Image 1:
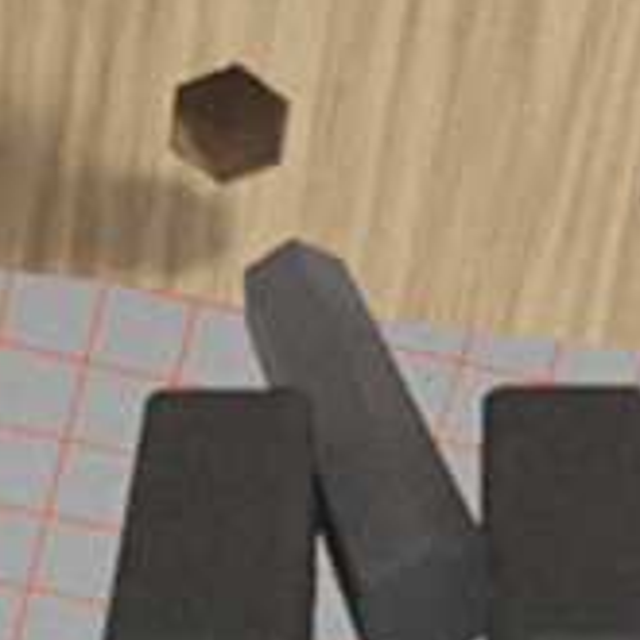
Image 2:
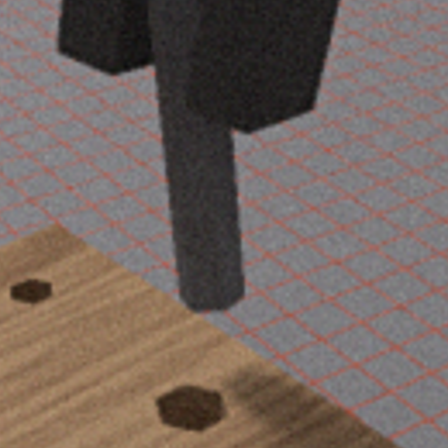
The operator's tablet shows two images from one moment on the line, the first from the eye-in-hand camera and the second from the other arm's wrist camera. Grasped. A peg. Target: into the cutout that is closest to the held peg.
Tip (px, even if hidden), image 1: (292, 287)
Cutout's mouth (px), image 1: (227, 125)
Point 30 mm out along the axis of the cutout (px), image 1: (225, 264)
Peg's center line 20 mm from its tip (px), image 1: (342, 403)
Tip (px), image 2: (212, 300)
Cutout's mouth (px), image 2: (192, 407)
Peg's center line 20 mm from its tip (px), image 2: (199, 165)
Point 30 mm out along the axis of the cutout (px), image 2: (194, 217)
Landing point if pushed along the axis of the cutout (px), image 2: (211, 359)
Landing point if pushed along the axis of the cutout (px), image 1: (289, 239)
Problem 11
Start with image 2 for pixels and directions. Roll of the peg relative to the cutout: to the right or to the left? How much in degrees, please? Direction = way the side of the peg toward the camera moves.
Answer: Right, 10 degrees
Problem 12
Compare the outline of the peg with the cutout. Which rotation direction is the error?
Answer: Counterclockwise
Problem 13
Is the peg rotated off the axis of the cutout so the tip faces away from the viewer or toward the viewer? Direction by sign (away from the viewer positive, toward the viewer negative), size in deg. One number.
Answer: -6
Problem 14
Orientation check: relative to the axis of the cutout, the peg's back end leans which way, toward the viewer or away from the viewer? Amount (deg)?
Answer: Away, 6 degrees
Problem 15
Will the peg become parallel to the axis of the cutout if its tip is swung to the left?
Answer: Yes
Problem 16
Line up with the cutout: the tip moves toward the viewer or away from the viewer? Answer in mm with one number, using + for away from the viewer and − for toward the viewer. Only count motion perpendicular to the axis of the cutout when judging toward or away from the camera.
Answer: -11
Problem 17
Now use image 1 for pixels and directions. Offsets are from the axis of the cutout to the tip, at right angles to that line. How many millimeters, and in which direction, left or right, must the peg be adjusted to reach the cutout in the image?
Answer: 5 mm, left
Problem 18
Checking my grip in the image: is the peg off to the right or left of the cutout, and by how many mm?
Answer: Right, 5 mm
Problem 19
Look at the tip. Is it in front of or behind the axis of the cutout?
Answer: Behind
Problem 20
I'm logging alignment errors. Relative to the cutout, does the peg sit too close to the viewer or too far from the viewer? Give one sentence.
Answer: It sits too far from the viewer.
